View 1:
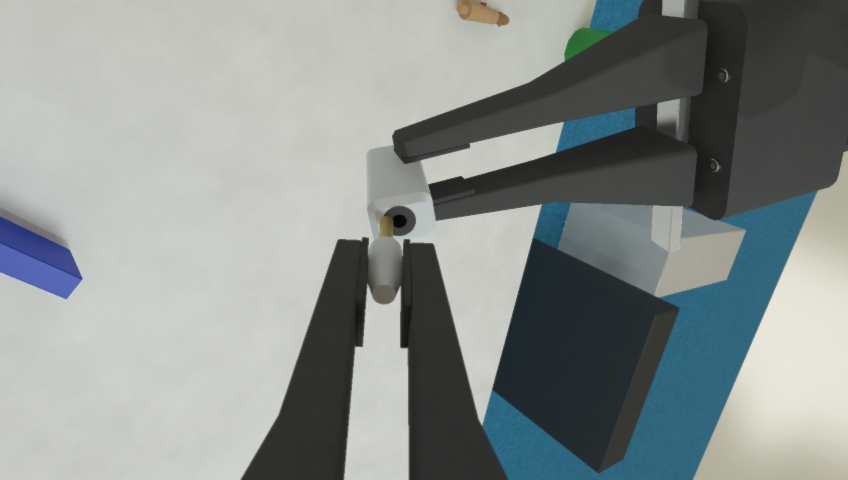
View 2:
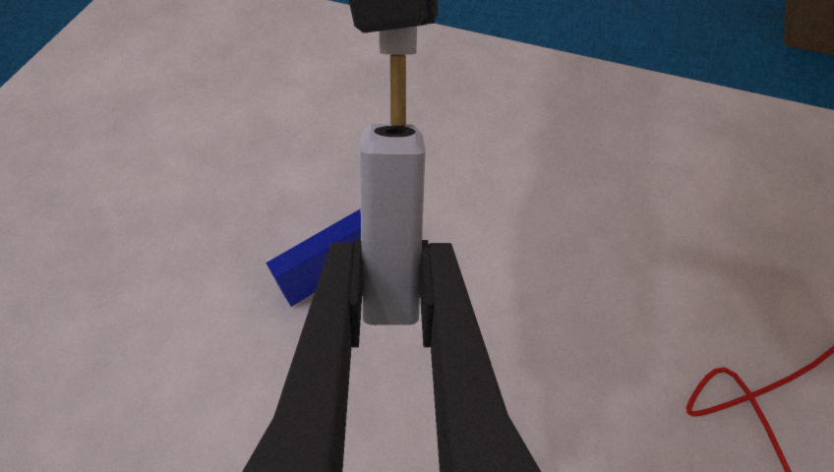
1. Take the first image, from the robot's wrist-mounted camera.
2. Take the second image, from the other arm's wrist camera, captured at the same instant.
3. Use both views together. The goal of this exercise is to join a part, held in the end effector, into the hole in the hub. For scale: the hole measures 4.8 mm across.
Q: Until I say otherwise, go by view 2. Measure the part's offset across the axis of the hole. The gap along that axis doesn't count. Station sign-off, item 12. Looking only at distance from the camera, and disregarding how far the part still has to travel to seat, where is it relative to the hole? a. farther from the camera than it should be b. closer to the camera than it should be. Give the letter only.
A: a
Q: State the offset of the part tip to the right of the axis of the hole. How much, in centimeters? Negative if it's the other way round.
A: 0.09
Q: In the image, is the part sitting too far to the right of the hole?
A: Yes
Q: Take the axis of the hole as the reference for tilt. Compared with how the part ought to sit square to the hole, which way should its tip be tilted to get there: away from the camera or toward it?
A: Away from the camera
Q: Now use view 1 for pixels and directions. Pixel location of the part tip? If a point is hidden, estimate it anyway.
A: x=386, y=220
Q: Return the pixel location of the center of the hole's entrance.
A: x=399, y=221
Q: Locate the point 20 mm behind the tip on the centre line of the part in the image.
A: x=385, y=254
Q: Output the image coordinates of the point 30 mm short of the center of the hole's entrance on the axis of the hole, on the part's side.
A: x=406, y=271
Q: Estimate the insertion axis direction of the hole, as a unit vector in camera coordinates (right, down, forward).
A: [-0.10, -0.47, 0.88]
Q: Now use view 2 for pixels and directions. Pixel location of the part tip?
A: x=398, y=126
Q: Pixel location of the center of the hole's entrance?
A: x=394, y=131
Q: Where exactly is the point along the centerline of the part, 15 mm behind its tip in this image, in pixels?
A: x=398, y=65
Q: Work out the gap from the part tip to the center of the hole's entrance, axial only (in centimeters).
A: 0.02
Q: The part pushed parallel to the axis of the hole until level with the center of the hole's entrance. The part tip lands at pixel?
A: x=398, y=127
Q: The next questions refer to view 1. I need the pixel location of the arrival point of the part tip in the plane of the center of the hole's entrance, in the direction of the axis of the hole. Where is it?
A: x=386, y=220
